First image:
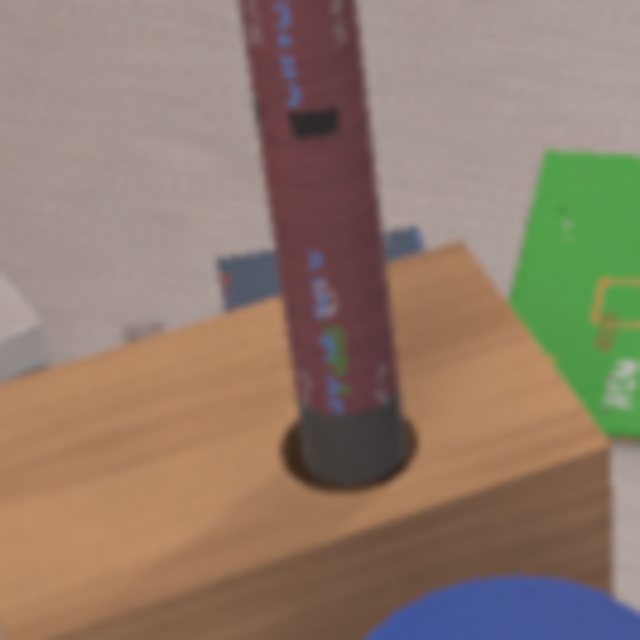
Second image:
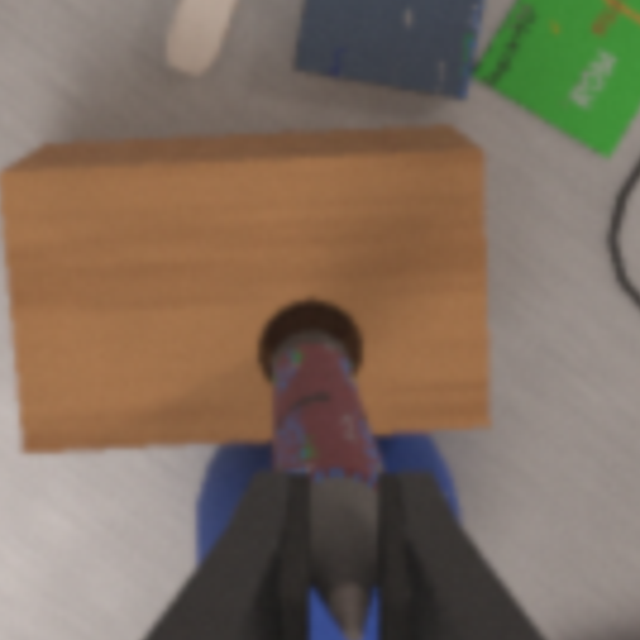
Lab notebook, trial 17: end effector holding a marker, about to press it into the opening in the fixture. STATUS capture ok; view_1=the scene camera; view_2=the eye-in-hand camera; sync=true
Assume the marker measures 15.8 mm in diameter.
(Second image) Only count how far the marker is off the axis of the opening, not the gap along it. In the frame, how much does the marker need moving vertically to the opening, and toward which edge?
3.6 mm, toward the top edge
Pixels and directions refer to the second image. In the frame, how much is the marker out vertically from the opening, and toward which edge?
3.6 mm, toward the bottom edge
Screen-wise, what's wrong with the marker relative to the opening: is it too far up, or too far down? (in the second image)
It's too far down on the screen.
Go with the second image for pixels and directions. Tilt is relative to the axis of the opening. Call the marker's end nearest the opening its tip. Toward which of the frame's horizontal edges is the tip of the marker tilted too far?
Toward the bottom edge
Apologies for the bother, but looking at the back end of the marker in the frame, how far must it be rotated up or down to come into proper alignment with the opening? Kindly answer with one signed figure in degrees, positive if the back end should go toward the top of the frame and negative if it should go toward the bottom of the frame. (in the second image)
-4.2°
